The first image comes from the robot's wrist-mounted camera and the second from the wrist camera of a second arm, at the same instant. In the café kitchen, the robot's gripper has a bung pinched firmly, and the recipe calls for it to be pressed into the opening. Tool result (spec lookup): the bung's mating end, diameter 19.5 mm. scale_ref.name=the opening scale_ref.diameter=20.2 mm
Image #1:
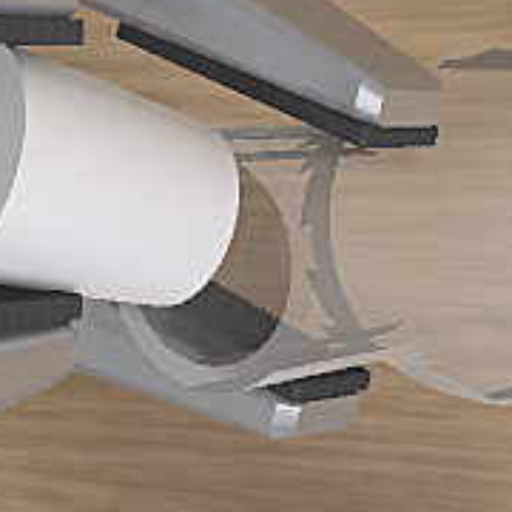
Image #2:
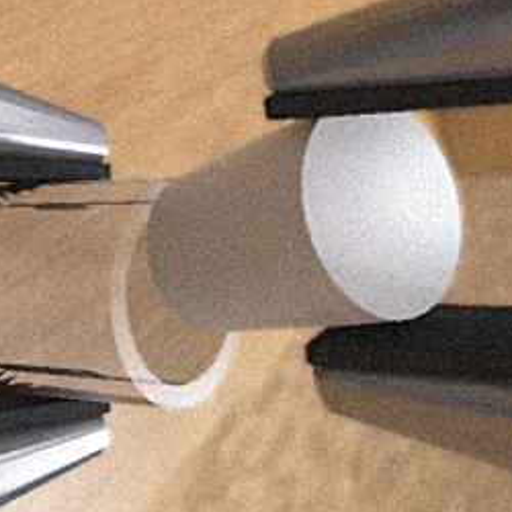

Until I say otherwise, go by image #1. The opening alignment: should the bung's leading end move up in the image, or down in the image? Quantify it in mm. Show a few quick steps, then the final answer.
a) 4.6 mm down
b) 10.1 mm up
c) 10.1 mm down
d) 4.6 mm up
Leading end at [176, 213], opening at [206, 259]
Gap along the axis ≈ 4.7 mm
Pushed straight in, it lands at [208, 210]
Its miss has a component of 49.1 px up in the image
Scale that way ≈ 10.56 px/mm
Offset = 49.1 / 10.56 = 4.6 mm
Final answer: a
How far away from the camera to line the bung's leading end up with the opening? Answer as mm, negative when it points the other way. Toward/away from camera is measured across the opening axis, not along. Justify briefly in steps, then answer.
Image #1: leading end at [176, 213], opening at [206, 259]
Image #2: leading end at [212, 250], opening at [183, 292]
Let g be the gap along the axis, d the offset away from image #1's camera, and s the offset downward in image #1
s ≈ -4.7 mm
In image #1 it looks 2.2 mm out along the axis: 0.64 g + 0.77 d + 0.02 s = 2.2
In image #2 it looks 3.0 mm out along the axis: 0.82 g - 0.5 d + 0.29 s = 3.0
Solving: g = 4.7 mm, d = -1.0 mm
Final answer: 1.0
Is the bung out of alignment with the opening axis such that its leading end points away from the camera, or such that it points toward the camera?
toward
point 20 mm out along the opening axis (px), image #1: [58, 277]
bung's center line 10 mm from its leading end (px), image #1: [90, 189]
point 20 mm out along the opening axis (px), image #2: [348, 297]
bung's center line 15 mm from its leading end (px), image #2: [312, 224]
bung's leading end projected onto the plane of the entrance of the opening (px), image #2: [176, 250]
